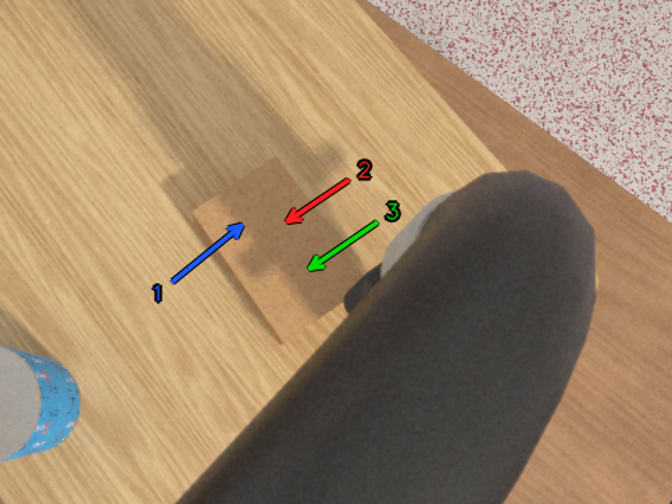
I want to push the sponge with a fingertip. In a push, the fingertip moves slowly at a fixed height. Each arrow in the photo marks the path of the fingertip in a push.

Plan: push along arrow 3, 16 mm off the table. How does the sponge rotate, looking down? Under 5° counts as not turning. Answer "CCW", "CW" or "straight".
CW
